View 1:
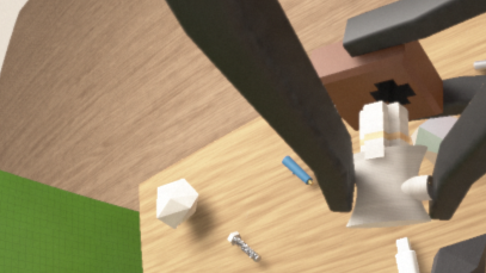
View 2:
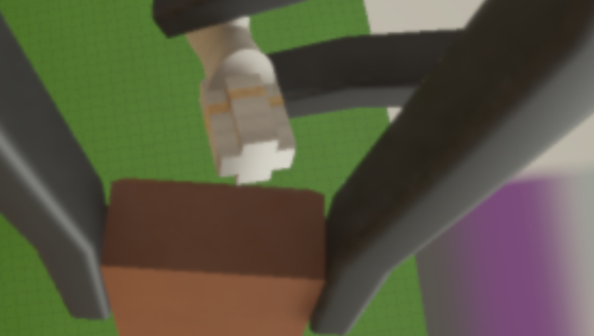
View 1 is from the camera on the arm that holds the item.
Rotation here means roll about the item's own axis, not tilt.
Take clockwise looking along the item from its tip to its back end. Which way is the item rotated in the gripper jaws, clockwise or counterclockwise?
Clockwise
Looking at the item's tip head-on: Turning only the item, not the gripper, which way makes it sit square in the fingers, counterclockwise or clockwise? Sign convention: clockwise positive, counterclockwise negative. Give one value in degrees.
-28
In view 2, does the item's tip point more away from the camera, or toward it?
Toward
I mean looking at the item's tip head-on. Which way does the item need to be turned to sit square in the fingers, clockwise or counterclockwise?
Counterclockwise
